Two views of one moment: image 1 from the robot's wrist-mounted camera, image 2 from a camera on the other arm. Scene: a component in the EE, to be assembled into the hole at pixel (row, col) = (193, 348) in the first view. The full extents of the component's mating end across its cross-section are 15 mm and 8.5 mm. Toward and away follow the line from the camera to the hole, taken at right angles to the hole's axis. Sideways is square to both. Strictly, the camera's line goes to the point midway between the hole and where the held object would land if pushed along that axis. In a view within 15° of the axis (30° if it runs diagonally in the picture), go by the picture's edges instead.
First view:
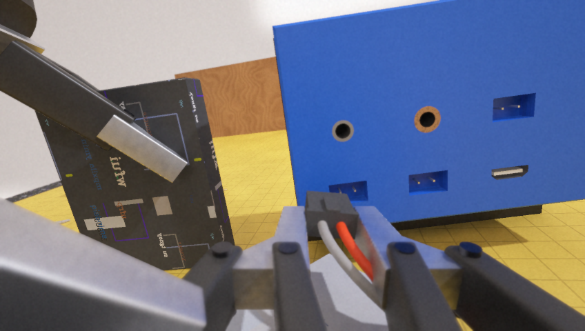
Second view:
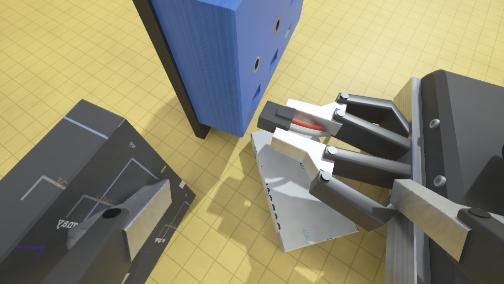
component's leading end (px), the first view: (325, 202)
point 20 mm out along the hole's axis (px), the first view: (359, 214)
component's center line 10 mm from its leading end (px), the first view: (328, 214)
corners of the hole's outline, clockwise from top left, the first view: (328, 185), (366, 180), (368, 200), (330, 205)
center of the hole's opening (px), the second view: (255, 96)
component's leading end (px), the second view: (262, 113)
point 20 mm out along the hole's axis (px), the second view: (287, 107)
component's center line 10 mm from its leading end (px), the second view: (278, 119)
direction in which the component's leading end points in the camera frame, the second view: [-0.93, -0.36, 0.13]
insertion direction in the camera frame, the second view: [-0.93, -0.34, 0.16]
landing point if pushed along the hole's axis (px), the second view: (249, 109)
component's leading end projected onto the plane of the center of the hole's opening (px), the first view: (323, 194)
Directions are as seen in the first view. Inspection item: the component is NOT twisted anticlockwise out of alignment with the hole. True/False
True
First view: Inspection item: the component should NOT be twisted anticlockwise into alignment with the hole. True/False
False
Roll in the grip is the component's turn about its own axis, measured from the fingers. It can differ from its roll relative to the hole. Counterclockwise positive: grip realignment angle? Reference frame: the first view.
+4.8°
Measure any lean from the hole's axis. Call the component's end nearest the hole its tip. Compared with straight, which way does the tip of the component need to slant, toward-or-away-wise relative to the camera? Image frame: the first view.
Away from the camera
